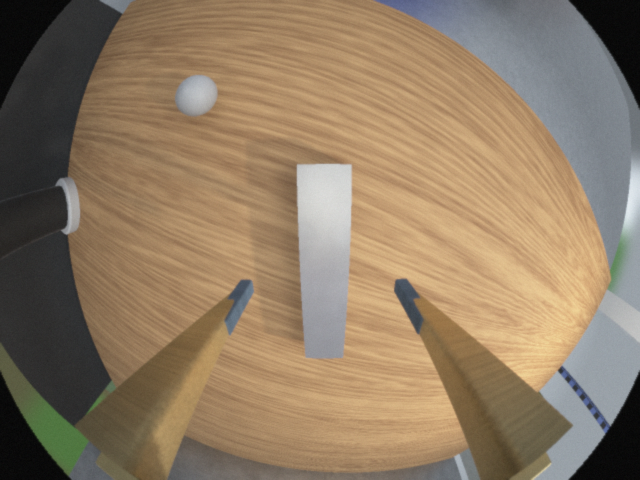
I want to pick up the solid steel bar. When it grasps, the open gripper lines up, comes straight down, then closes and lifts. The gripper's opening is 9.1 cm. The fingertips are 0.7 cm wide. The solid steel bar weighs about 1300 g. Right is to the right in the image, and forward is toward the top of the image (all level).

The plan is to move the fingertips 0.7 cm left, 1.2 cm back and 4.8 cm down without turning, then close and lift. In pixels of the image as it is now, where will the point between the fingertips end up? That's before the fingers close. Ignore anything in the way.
(315, 271)

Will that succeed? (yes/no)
yes

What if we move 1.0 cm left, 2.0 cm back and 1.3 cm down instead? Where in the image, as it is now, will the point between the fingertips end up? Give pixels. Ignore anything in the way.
(309, 302)

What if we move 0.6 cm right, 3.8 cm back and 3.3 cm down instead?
(330, 307)
